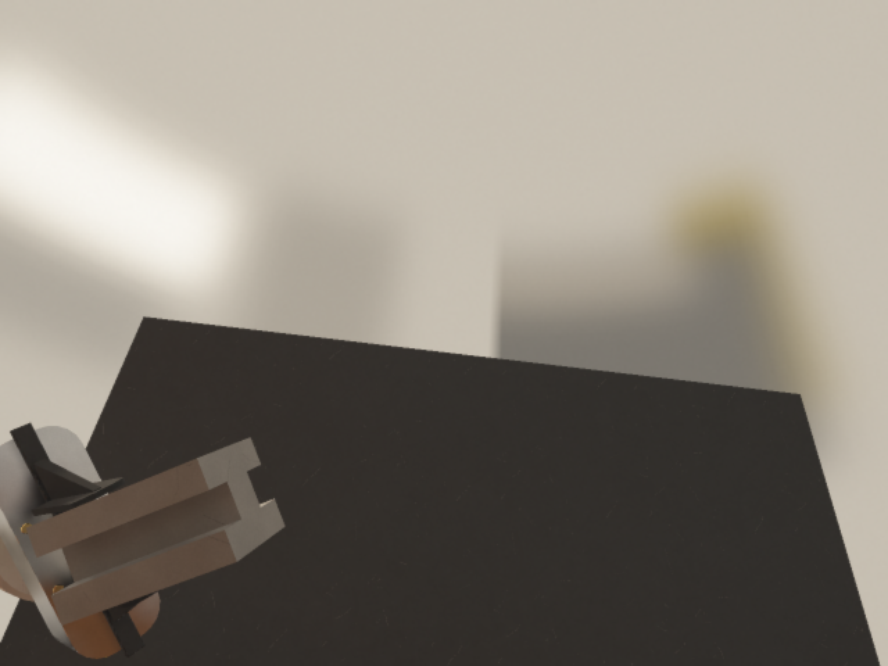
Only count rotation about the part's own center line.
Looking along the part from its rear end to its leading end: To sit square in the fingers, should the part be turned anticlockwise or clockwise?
Clockwise
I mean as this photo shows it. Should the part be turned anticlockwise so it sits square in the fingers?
Yes
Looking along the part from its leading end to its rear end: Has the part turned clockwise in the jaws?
Yes
